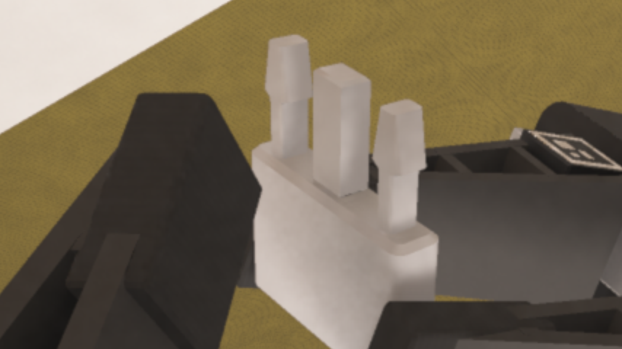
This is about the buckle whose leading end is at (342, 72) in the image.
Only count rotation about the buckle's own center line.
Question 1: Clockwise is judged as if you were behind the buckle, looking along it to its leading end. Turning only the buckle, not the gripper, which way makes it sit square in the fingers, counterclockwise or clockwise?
Counterclockwise
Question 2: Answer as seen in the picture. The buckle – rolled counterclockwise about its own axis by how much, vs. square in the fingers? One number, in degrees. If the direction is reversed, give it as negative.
+10
